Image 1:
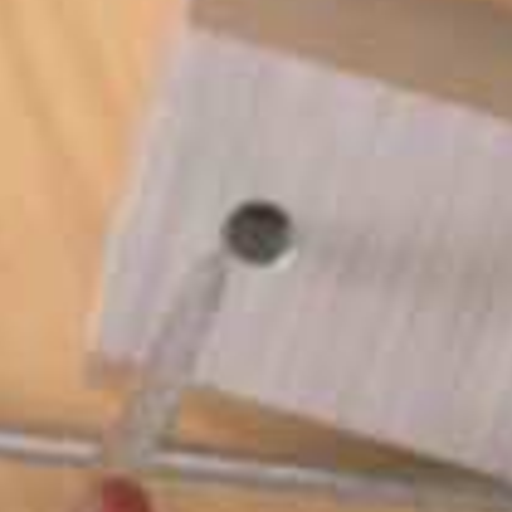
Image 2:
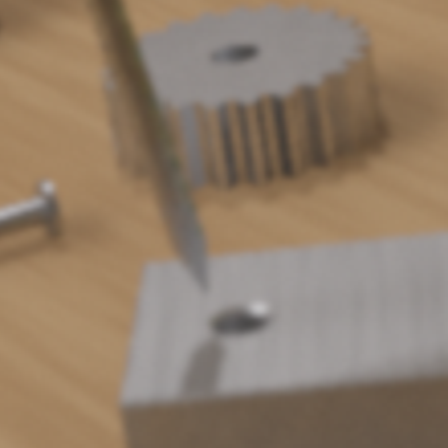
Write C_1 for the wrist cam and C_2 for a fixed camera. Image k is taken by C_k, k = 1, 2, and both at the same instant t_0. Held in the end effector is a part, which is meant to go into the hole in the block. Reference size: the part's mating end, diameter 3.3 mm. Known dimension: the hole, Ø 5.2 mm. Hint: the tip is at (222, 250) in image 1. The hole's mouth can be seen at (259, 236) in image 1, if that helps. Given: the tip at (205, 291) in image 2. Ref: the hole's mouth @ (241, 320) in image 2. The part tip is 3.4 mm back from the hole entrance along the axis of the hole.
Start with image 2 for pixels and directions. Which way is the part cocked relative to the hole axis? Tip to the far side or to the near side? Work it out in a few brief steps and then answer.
If it were straight, the part would be seen about 65° from end-on
It's seen about 64° from end-on
Its rear end leans 65 - 64 = 1° to the near side, so its tip points to the far side
Final answer: Far side

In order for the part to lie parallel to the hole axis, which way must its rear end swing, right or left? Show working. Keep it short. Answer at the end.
Tip at (205, 291)
20 mm back along its center line: (137, 95)
If it were straight, that would be at (172, 84)
The difference has a component of 36.9 px left
At about 11.43 px/mm, that's 36.9 / 11.43 = 3.2 mm
Its rear end leans asin(3.2 / 20) = 9° that way, so its tip points right
Final answer: Right

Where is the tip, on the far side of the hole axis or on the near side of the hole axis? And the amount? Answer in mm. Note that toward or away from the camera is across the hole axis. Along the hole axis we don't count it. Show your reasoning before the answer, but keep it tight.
Image 2: tip at (205, 291), hole at (241, 320)
Image 1: tip at (222, 250), hole at (259, 236)
Let g be the gap along the axis, d the offset away from image 2's camera, and s the offset to the right in image 2
s ≈ -2.7 mm
In image 2 it looks 3.0 mm out along the axis: 0.9 g + 0.44 d = 3.0
In image 1 it looks 1.2 mm out along the axis: 0.42 g - 0.9 d + 0.12 s = 1.2
Solving: g = 3.4 mm, d = -0.1 mm
Final answer: 0.1 mm to the near side
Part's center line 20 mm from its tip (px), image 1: (161, 376)
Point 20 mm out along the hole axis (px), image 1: (253, 362)
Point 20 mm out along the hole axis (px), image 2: (209, 114)
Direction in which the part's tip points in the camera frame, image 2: [0.31, 0.90, 0.29]
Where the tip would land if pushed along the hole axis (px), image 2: (211, 325)
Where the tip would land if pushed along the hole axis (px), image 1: (223, 231)
